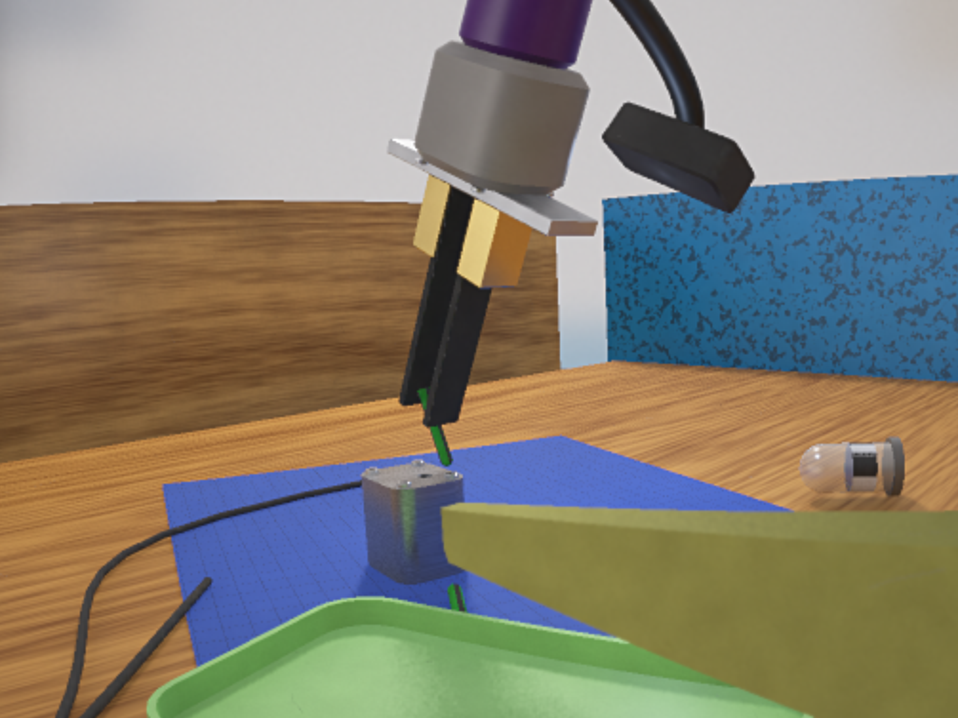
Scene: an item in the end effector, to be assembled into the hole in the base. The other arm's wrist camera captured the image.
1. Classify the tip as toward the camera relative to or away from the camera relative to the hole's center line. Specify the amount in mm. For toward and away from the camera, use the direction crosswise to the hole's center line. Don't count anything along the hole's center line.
Hard to tell from this view: probably between 3.0 mm toward and 11.0 mm away. I'd look again from closer, or from another side.
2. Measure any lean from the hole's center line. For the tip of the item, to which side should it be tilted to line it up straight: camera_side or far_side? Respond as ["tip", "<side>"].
["tip", "far_side"]
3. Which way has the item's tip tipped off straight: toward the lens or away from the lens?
Toward the lens, by 21°.
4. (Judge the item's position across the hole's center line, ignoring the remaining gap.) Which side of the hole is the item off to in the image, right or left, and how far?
Right, 9.8 mm
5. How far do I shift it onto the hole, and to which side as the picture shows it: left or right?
9.8 mm to the left
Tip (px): (448, 466)
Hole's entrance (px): (424, 475)
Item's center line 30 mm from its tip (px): (425, 397)
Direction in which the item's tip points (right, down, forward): [0.32, 0.92, -0.21]
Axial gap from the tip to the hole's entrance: 1.9 mm
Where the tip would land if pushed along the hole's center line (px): (448, 470)
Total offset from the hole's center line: 12.1 mm
